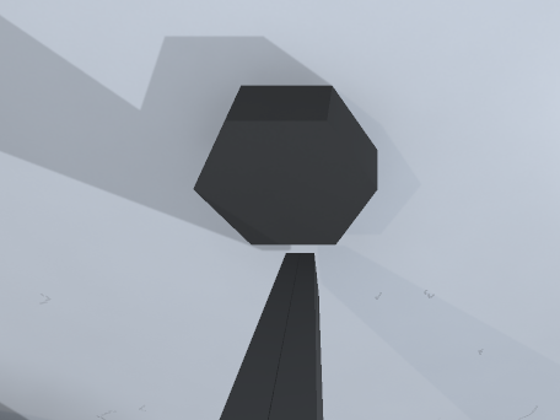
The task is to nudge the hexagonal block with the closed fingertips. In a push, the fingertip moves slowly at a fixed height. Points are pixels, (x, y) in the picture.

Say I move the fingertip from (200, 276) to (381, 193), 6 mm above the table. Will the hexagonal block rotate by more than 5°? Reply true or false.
true
